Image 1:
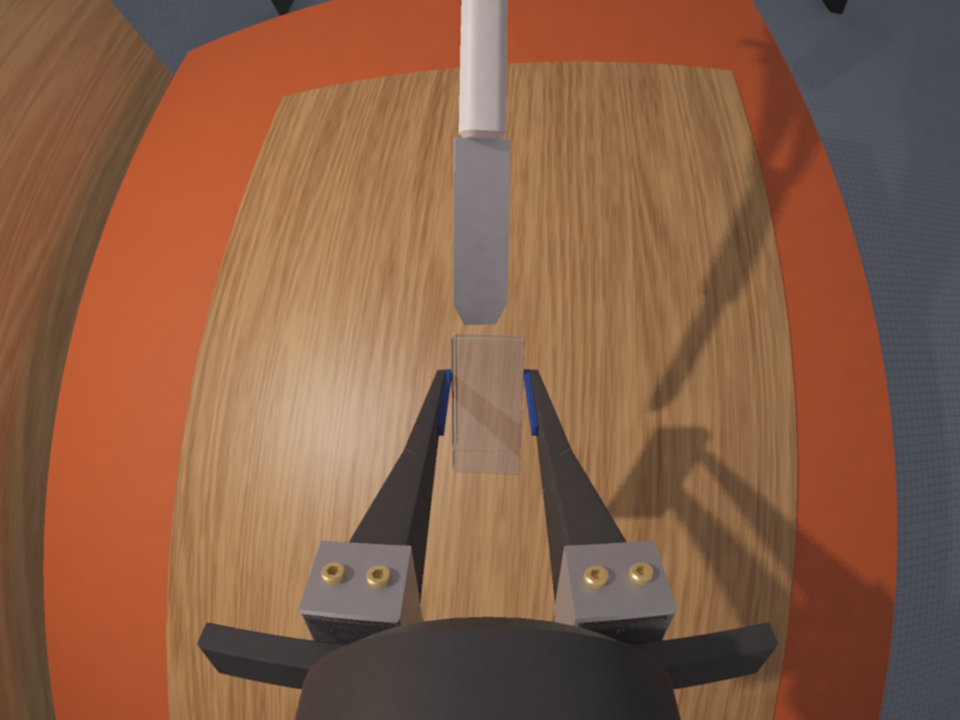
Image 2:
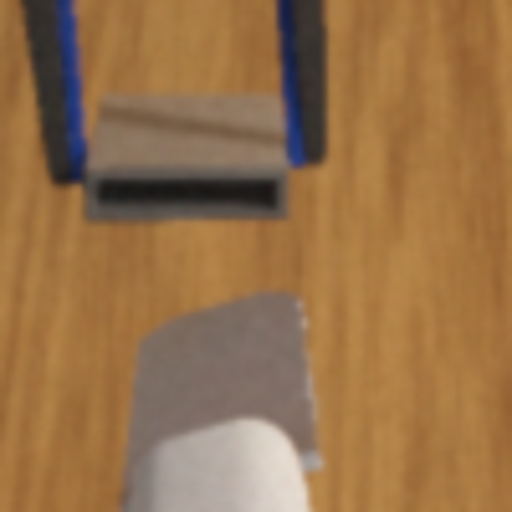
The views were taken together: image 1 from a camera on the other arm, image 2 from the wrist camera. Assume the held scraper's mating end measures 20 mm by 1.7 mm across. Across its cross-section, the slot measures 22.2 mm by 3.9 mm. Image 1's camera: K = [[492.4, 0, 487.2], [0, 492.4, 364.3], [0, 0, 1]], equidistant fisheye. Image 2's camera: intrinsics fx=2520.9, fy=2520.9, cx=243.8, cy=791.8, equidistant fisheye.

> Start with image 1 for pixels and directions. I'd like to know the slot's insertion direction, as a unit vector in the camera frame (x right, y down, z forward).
[-0.01, 0.96, 0.29]

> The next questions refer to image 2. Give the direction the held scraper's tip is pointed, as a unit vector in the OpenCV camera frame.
[-0.01, -0.44, 0.90]

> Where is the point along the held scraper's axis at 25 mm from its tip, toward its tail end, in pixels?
(220, 364)

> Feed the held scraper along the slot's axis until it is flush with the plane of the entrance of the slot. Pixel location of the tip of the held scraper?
(220, 305)

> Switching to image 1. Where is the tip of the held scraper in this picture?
(480, 324)

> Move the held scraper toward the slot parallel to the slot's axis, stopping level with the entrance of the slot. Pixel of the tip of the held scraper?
(480, 327)

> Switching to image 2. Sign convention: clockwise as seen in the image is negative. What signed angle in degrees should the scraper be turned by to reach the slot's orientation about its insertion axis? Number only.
-16.8

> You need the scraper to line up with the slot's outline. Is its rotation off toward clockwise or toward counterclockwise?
It's off toward counterclockwise.

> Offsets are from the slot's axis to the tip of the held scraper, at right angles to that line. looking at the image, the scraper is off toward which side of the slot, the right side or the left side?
the right side

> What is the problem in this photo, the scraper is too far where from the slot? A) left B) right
B

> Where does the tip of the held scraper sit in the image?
(220, 307)

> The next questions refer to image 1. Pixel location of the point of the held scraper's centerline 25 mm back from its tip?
(480, 256)

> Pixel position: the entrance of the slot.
(488, 336)

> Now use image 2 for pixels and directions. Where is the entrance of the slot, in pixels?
(186, 195)

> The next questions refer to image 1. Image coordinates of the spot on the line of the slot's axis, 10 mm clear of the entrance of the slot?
(488, 307)

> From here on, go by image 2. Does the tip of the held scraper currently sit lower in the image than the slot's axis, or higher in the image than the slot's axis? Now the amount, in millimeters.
14 mm lower

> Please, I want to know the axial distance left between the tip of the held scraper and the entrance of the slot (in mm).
1

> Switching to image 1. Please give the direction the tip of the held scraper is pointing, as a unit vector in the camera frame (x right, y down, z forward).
[-0.01, 0.96, 0.29]

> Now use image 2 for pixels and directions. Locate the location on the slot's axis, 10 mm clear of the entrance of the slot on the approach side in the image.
(185, 213)

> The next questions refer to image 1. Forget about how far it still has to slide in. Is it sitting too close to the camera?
No

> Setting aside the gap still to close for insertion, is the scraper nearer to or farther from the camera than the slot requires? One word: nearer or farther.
farther
